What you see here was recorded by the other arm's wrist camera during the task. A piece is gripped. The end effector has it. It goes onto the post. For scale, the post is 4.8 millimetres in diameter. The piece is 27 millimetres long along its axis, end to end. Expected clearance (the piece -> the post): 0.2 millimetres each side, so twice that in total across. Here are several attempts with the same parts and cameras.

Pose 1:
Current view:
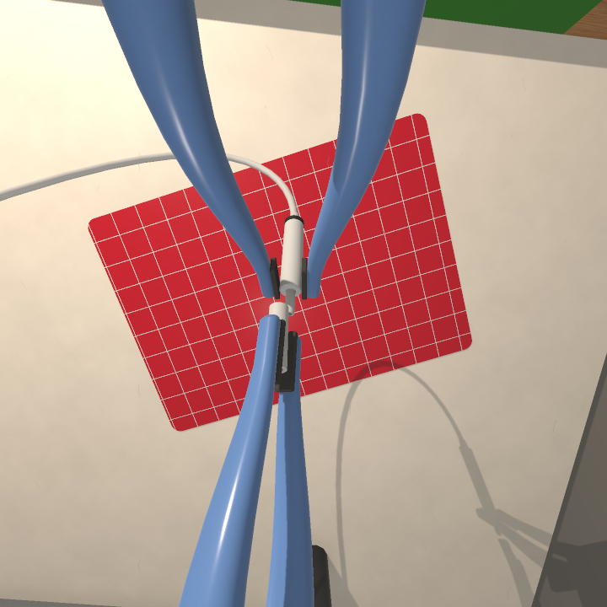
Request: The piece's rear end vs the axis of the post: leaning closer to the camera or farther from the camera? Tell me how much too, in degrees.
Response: 3 degrees closer
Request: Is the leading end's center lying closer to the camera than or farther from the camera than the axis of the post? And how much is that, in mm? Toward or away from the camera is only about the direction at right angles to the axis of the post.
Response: 7 mm closer
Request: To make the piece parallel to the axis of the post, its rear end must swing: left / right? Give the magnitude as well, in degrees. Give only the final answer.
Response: 1 degree left
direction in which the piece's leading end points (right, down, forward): [-0.01, -0.82, 0.58]
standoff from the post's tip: 1 mm

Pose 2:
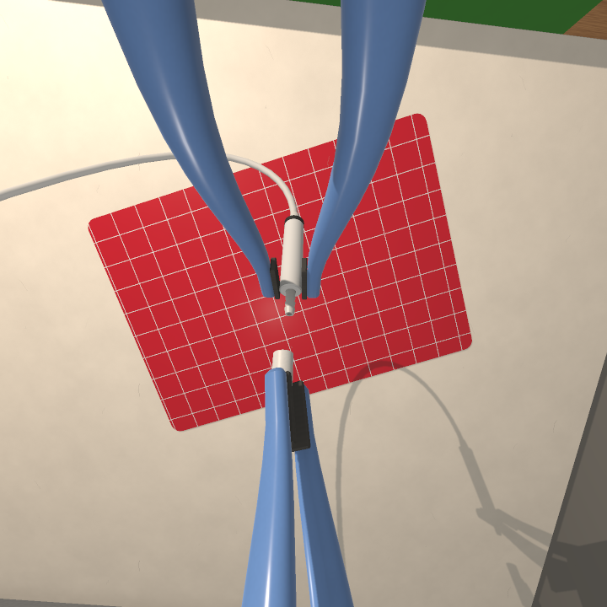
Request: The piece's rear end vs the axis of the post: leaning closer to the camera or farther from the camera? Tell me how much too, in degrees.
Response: 1 degree farther
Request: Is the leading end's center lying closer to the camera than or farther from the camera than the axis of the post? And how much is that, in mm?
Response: 2 mm closer
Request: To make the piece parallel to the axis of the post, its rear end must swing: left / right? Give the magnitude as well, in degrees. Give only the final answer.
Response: 1 degree left
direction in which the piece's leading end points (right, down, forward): [0.01, -0.85, 0.53]
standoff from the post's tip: 19 mm

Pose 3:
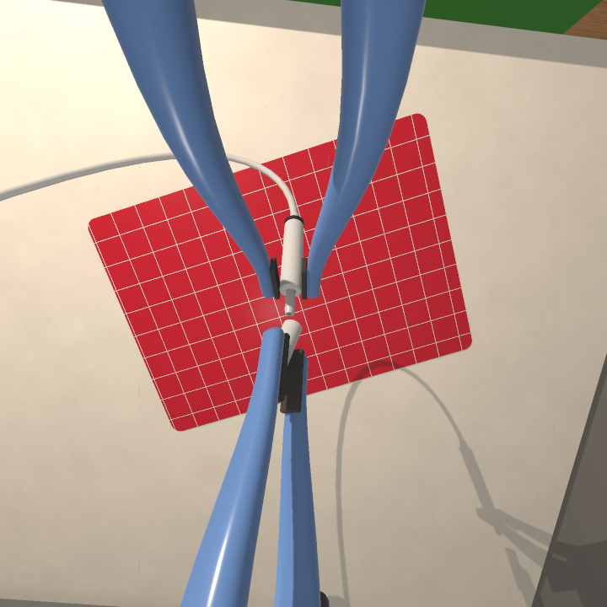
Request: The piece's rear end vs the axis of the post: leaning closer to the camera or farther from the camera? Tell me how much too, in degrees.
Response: 13 degrees closer
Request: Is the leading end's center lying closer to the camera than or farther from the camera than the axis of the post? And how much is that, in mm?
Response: 5 mm closer
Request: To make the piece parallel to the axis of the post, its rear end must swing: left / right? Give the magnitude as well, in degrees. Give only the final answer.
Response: 17 degrees right
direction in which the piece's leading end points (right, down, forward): [0.29, -0.66, 0.69]
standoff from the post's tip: 8 mm
